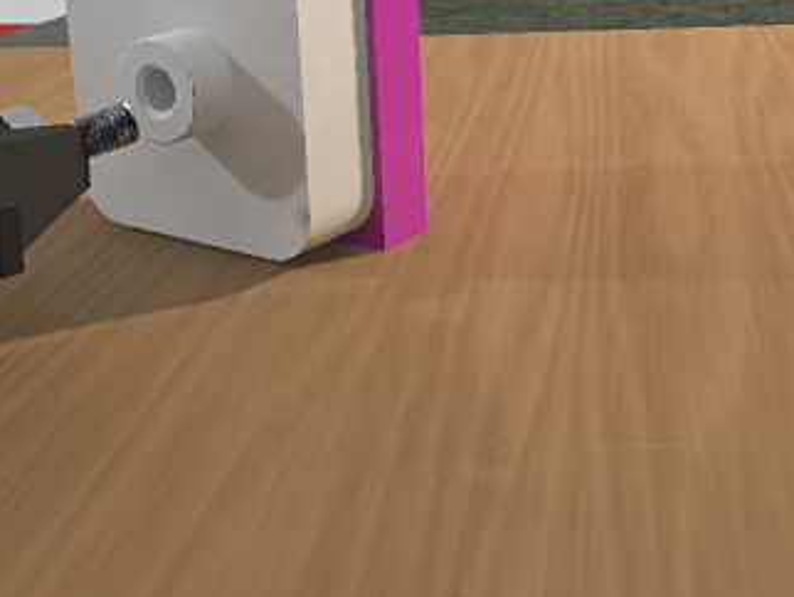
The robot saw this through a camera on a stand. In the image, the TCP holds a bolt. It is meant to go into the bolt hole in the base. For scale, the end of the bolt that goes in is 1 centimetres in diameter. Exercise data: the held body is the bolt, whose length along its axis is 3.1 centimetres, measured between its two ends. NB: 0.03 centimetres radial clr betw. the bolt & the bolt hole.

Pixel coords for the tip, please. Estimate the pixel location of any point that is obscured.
[129, 122]
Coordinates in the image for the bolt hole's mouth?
[155, 91]
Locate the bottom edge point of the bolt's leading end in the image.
[136, 142]
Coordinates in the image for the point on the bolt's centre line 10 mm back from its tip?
[91, 135]
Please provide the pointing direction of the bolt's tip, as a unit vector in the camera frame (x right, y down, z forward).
[0.87, -0.31, 0.39]
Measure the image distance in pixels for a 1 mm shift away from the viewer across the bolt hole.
2.9
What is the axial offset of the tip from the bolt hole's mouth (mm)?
9.2 mm
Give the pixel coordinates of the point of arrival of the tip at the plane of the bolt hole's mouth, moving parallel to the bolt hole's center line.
[157, 113]
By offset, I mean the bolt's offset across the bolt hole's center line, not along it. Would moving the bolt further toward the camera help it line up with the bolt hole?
Yes
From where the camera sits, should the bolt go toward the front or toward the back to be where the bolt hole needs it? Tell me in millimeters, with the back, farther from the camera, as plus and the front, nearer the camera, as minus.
-1.4 mm
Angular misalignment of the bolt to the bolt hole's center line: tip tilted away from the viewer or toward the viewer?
Toward
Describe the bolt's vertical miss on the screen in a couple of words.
Too far down
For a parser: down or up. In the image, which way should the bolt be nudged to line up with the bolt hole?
up
